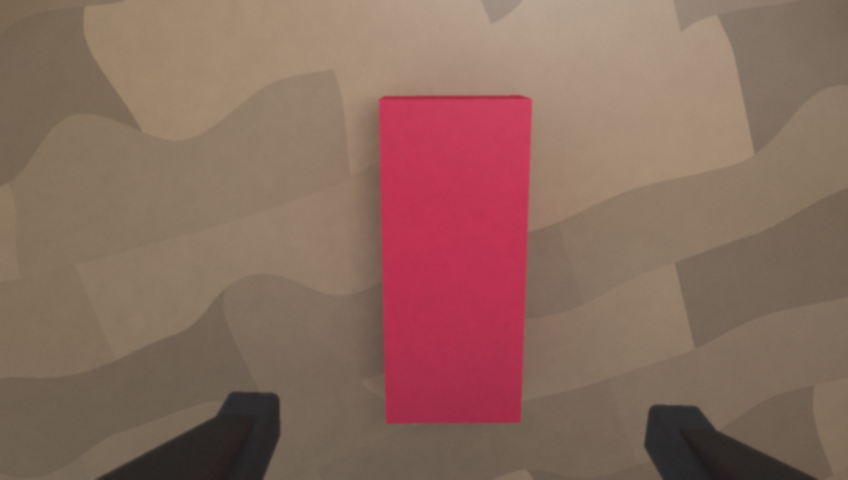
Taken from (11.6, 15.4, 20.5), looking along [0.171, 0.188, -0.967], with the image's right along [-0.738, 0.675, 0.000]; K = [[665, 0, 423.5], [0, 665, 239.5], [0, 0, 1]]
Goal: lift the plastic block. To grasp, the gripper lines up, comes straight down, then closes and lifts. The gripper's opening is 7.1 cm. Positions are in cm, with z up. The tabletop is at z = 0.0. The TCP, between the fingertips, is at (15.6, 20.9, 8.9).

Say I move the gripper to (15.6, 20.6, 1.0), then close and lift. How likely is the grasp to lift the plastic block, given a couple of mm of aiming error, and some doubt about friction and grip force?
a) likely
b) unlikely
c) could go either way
a

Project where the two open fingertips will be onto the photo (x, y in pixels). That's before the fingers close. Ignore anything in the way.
(327, 281) and (557, 288)
